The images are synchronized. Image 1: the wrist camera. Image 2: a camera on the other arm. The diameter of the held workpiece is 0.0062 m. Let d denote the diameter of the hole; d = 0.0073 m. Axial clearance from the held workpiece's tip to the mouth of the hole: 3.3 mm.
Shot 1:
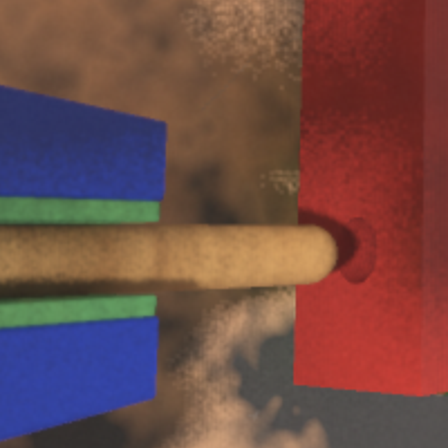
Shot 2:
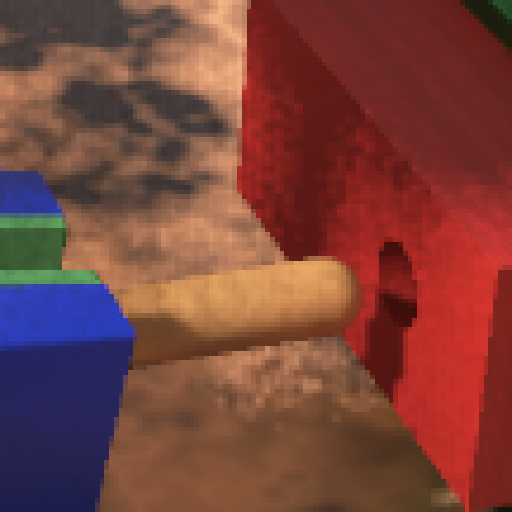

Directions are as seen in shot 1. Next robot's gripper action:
It's lined up and straight, so slide it straight in.
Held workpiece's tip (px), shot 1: (331, 253)
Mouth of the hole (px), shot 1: (356, 250)
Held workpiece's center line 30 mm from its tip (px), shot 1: (25, 261)
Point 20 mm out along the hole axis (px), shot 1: (179, 254)
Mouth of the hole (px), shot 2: (398, 284)
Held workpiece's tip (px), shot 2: (359, 291)
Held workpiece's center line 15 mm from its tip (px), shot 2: (177, 320)
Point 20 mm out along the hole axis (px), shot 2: (155, 323)
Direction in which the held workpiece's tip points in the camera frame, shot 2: [0.98, -0.14, 0.14]
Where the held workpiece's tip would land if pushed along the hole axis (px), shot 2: (399, 284)
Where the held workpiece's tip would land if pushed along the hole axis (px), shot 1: (357, 253)
